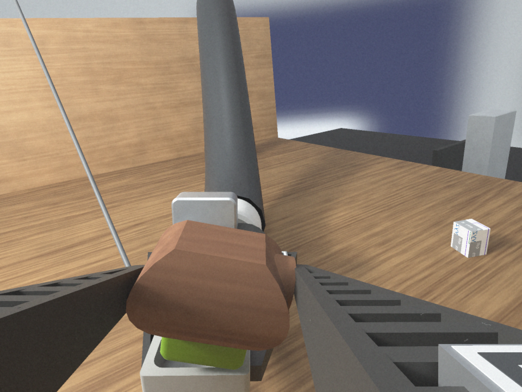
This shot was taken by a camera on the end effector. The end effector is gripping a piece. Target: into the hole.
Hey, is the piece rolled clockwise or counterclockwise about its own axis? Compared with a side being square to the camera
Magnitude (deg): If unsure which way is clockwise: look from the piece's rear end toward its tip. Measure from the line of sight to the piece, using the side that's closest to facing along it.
Clockwise, 1°
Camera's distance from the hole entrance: 14.4 cm
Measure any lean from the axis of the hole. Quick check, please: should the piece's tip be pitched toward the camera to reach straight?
Yes
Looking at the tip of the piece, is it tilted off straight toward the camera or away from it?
Away
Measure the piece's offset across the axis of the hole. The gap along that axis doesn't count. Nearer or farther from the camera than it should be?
nearer
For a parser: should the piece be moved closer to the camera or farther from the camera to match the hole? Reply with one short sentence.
It should be moved farther from the camera.
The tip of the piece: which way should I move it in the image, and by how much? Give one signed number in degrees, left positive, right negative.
-10°
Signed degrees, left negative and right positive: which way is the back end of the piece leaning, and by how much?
+10°
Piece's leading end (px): [203, 348]
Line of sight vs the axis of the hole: 46°
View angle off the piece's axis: 41°
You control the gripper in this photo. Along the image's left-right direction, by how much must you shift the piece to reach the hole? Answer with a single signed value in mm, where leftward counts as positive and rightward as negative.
+1.7 mm
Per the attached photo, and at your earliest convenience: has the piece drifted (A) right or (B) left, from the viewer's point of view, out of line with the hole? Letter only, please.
A
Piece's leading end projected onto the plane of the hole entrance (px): [204, 360]
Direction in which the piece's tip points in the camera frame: [-0.20, 0.90, 0.39]
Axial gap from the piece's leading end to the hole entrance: 5.9 mm
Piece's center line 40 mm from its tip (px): [220, 260]
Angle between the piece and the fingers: 68°
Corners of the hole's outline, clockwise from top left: [163, 332], [242, 332], [240, 367], [150, 367]
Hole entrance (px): [199, 348]
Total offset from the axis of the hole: 6.5 mm
